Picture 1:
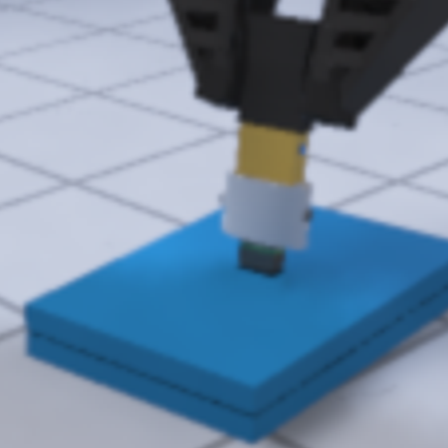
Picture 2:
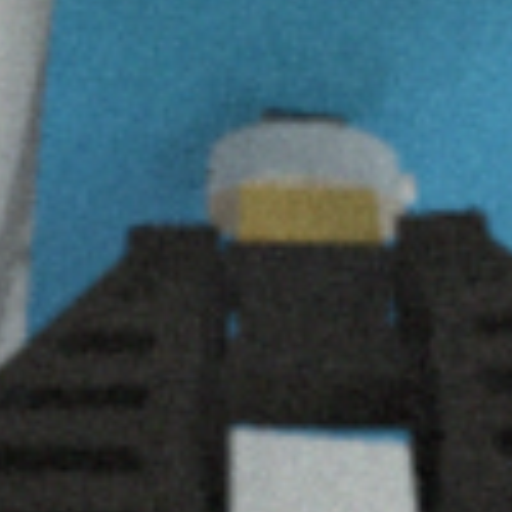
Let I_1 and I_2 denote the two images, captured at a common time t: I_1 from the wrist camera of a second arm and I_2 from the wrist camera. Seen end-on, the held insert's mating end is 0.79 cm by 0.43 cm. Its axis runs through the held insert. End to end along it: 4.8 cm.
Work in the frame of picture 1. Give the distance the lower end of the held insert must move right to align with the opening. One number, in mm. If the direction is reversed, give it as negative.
0.1
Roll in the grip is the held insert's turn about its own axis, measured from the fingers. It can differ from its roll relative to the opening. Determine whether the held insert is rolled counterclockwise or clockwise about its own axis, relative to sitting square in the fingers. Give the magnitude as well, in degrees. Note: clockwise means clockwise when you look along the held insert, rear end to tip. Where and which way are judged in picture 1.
Clockwise, 6 degrees
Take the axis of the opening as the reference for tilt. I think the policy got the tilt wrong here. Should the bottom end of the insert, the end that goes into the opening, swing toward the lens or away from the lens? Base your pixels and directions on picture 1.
away
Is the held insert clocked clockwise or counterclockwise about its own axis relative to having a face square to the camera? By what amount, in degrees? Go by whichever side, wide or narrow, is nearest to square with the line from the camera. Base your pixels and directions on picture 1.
Hard to tell from this view: somewhere between 55 degrees clockwise and 11 degrees clockwise. I'd look again from closer, or from another side.
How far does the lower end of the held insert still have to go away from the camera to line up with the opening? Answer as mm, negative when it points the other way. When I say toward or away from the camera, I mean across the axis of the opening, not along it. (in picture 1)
-0.1
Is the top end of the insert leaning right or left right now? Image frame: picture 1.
Right
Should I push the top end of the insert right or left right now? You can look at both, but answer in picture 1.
Left
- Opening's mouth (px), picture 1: (261, 268)
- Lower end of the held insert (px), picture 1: (260, 266)
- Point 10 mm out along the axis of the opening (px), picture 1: (262, 219)
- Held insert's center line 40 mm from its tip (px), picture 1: (281, 58)
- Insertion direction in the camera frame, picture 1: [0.05, 0.92, 0.39]
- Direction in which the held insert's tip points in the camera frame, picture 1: [-0.04, 0.95, 0.30]
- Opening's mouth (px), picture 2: (301, 133)
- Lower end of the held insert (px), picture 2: (302, 135)
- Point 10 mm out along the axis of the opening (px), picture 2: (305, 163)
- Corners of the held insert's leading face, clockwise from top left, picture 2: (264, 113), (343, 117), (340, 156), (262, 152)
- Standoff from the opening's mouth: 0.4 mm
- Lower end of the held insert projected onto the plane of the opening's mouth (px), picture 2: (302, 134)
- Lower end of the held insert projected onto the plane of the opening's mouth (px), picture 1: (260, 268)
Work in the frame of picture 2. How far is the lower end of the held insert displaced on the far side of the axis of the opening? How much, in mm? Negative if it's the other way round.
0.1
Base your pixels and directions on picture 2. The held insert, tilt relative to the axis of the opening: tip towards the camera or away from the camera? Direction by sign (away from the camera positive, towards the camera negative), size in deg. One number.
-7
